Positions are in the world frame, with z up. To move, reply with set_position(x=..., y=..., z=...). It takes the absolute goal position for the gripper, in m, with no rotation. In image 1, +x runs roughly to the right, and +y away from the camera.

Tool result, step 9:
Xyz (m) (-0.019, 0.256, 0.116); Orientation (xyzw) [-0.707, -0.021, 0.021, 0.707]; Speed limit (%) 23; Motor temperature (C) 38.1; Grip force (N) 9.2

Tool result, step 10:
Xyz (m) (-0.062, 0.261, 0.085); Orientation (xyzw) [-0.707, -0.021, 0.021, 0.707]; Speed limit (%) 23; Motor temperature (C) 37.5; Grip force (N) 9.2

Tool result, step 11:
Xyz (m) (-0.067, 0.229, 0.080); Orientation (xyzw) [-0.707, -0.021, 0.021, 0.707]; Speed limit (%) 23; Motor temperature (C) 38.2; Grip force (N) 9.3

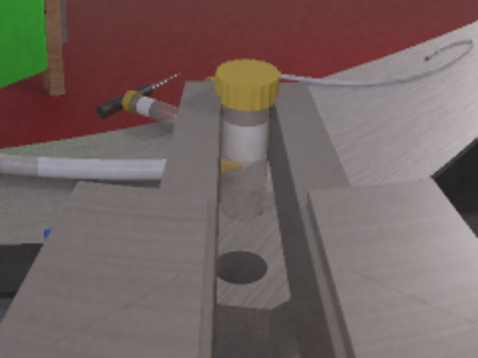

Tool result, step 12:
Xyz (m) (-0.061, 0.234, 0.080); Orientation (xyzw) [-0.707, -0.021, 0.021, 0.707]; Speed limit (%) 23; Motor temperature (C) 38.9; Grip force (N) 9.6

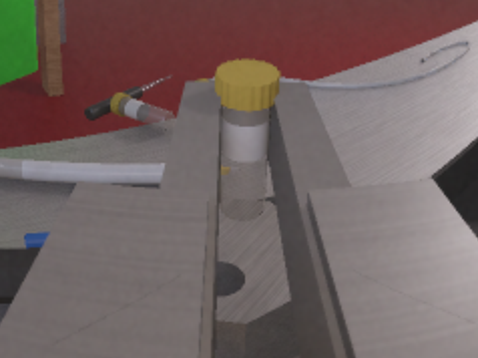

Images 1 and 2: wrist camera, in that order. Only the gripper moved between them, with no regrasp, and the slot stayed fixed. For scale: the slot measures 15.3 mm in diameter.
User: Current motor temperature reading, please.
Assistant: 38.9 C

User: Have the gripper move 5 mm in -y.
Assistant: set_position(x=-0.061, y=0.229, z=0.080)

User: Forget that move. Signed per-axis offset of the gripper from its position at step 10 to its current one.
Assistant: (0.001, -0.027, -0.005)
